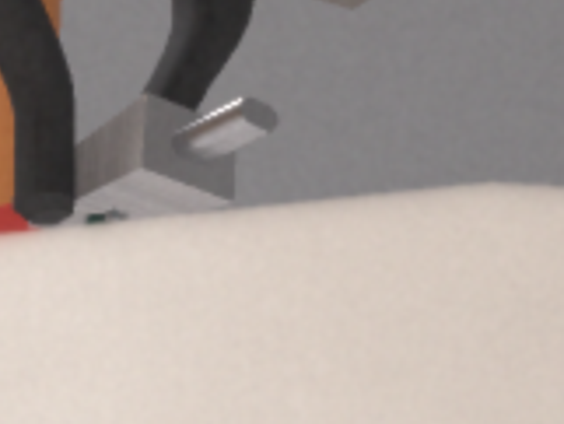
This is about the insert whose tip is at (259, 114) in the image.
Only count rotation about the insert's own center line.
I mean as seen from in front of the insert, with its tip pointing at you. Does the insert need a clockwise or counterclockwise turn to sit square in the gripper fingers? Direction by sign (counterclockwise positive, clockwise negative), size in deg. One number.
+6
